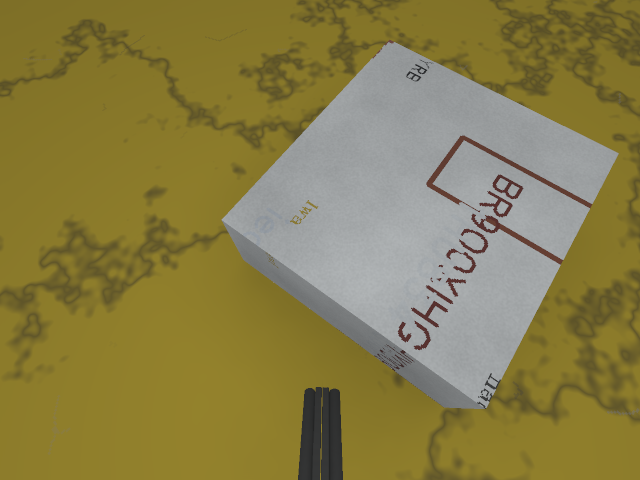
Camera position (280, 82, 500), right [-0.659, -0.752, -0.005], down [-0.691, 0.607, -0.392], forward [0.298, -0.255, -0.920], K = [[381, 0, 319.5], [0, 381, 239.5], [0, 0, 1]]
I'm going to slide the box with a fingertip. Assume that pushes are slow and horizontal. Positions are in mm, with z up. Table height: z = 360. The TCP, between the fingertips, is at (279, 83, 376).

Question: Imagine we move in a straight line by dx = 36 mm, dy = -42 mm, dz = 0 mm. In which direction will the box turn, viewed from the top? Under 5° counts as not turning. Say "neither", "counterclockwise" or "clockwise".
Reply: clockwise

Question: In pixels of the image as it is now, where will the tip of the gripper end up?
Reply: (344, 235)

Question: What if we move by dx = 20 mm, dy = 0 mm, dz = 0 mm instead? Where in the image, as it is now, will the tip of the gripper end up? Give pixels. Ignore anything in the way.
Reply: (280, 352)
